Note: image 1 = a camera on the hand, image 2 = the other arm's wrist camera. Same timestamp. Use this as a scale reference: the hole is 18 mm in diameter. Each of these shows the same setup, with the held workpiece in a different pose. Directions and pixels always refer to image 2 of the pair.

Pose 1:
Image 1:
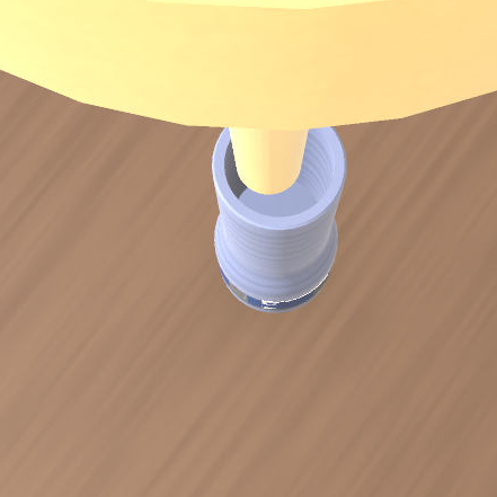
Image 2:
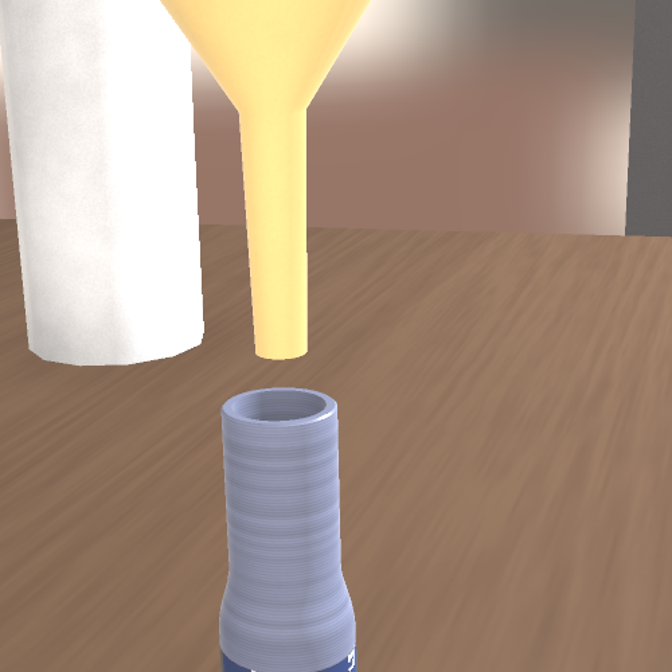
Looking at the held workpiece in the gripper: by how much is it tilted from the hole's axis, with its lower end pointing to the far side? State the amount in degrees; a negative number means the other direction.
0

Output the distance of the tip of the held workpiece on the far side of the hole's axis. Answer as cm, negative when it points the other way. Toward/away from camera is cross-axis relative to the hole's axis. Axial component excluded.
+0.38
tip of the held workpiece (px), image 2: [281, 351]
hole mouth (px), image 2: [278, 405]
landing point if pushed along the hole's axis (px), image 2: [282, 398]
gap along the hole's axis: 0.94 cm

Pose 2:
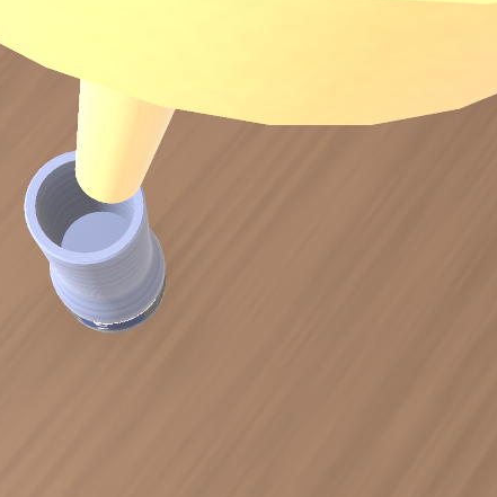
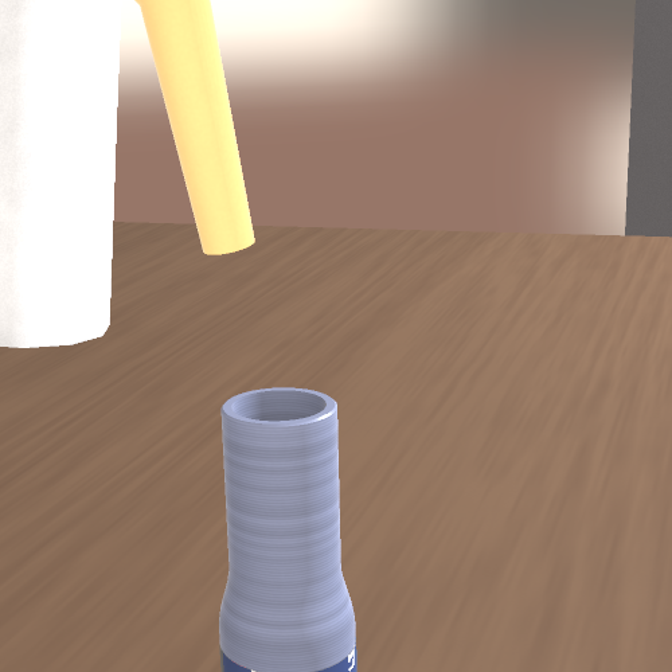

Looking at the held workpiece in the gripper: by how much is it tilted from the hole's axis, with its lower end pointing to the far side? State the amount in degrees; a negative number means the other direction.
+4

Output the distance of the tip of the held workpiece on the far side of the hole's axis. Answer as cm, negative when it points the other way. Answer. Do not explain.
+0.27
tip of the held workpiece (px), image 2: [229, 246]
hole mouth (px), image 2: [278, 405]
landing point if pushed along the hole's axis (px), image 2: [236, 402]
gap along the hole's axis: 3.05 cm
